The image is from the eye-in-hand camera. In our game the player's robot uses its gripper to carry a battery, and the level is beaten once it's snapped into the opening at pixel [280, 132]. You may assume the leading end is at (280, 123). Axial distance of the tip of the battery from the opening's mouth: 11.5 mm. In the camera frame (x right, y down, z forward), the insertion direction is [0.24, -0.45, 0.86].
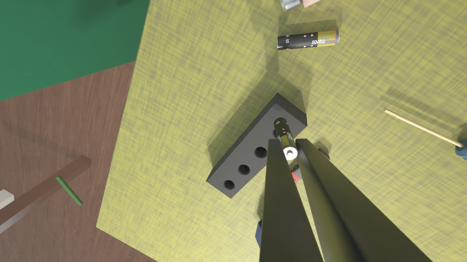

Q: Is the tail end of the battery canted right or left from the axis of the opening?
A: right
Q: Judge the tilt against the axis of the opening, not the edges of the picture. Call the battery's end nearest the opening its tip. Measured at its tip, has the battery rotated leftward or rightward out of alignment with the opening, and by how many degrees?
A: Leftward, 11°
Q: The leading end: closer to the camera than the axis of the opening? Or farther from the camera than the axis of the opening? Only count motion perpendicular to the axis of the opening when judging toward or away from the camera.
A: closer
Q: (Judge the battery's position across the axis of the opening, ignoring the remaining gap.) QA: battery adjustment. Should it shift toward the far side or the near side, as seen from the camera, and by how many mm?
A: Far side, 14 mm
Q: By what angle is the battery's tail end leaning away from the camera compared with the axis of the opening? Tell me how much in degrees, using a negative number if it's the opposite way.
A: -1
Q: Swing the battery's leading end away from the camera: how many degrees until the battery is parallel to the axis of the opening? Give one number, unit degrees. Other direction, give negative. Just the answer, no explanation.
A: -1
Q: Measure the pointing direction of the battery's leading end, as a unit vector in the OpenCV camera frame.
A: [0.06, -0.45, 0.89]
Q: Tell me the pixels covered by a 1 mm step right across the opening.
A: 1.2
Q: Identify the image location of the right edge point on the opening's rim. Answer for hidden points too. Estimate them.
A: (286, 133)
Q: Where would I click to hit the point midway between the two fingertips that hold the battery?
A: (286, 144)
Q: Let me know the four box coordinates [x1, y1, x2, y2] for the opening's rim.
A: [273, 127, 286, 138]
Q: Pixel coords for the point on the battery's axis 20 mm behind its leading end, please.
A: (284, 135)
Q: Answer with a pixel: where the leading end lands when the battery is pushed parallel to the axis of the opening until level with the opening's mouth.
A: (281, 117)
